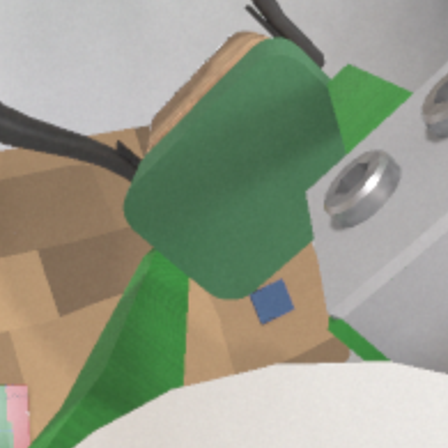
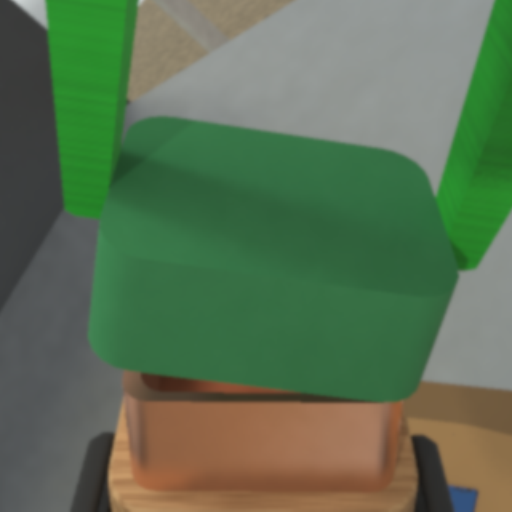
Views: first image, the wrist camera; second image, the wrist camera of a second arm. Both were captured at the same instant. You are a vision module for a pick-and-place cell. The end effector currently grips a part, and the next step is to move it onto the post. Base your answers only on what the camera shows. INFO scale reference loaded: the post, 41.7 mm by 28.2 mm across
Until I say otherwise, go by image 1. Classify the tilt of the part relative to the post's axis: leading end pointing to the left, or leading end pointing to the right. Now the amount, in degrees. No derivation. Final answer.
7° right
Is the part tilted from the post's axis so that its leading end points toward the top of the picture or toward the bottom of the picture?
up
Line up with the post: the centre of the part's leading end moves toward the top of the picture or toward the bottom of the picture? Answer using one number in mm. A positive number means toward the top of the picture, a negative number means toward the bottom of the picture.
-3.3
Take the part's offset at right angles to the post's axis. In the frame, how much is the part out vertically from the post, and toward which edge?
3.3 mm, toward the top edge
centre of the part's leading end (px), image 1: (253, 153)
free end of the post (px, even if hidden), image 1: (256, 157)
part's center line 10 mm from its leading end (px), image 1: (253, 170)
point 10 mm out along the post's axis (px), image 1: (262, 167)
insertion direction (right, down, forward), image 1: [-0.12, -0.24, 0.96]
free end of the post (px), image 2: (264, 328)
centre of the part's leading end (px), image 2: (257, 297)
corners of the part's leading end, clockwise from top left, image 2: (121, 207), (392, 245), (428, 410), (78, 366)
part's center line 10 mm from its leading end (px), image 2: (269, 245)
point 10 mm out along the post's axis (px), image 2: (264, 279)
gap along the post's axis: 9.9 mm
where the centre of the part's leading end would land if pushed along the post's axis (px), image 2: (257, 346)
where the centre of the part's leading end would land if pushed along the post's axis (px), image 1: (247, 143)
